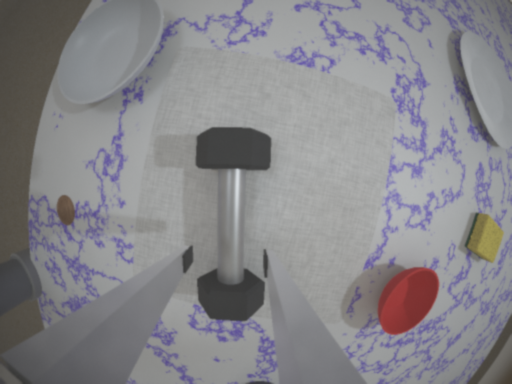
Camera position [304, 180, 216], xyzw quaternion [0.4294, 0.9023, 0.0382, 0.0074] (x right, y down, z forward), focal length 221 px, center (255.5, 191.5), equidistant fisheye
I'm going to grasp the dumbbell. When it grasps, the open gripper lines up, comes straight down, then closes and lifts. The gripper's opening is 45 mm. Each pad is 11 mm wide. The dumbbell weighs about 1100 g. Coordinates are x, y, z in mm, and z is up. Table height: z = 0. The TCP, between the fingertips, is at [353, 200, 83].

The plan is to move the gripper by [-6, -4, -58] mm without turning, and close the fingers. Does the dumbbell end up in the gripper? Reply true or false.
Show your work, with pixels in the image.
Open fingertips: [210, 223] and [260, 225]
Their height above the table: 25 mm
Way in: clear.
The fingers overlap it by 15 mm from their tips.
Width at the pads: 23 mm
Once gripped, the pads press on it head-on.
Weight: about 1100 g
Center of mass: [230, 227], 2 mm horizontally from the middle of where it's gripped
The pads can hold that.
Answer: true

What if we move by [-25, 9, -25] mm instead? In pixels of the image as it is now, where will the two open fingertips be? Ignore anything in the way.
[231, 224] and [292, 226]

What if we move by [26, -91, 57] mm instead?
[25, 204] and [73, 211]

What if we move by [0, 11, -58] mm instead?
[219, 239] and [269, 241]

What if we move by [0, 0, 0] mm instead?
[193, 253] and [263, 256]

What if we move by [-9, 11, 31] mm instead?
[205, 274] and [294, 276]

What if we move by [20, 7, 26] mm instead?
[173, 299] and [251, 305]

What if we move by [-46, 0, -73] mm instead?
[242, 190] and [289, 192]

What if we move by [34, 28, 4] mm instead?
[198, 312] and [263, 316]
